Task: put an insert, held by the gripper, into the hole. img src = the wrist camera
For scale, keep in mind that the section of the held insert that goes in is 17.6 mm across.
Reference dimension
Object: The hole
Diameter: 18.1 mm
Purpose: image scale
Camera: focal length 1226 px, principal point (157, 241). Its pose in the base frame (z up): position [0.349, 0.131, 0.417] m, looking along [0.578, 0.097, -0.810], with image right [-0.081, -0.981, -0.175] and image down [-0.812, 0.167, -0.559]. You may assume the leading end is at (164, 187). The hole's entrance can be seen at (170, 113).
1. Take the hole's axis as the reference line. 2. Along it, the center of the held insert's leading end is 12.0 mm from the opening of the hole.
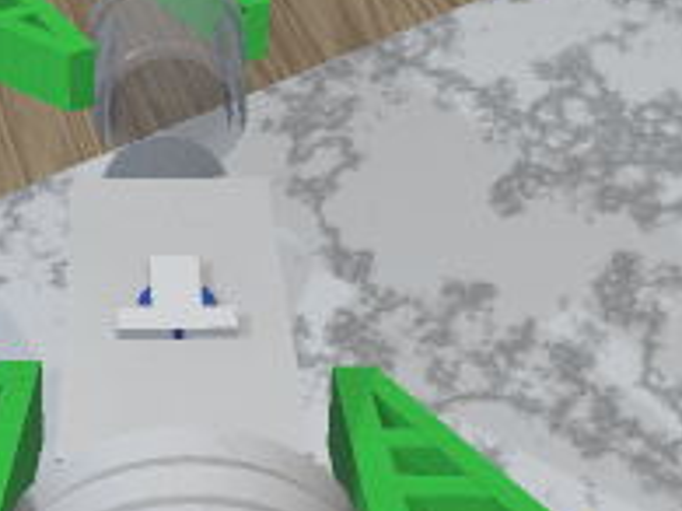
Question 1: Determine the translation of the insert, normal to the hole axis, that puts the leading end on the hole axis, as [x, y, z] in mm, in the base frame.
[1.4, -2.0, 4.2]

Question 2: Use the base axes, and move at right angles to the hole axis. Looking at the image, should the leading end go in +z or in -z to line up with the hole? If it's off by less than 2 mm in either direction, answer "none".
+z

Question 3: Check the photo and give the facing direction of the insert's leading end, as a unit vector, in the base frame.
[0.95, 0.00, -0.31]

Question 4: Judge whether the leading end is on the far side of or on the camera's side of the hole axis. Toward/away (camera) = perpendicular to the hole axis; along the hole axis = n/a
Far side

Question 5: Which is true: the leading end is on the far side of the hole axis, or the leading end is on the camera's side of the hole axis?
Far side

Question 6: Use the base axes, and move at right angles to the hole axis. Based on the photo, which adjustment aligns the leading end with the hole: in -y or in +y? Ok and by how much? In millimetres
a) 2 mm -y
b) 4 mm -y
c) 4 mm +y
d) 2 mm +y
a

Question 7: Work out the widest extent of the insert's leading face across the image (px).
121 px

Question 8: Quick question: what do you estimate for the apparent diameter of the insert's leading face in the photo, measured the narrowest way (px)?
100 px

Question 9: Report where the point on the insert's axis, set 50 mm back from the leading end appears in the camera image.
(177, 455)

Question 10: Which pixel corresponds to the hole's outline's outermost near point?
(167, 57)

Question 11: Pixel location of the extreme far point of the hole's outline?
(173, 166)

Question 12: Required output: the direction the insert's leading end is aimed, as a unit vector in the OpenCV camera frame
[-0.02, -0.60, 0.80]

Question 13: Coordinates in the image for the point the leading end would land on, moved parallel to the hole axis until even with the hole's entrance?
(162, 141)

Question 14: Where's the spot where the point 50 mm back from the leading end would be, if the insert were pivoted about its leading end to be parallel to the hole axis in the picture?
(177, 455)

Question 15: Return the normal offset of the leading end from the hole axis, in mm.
5 mm
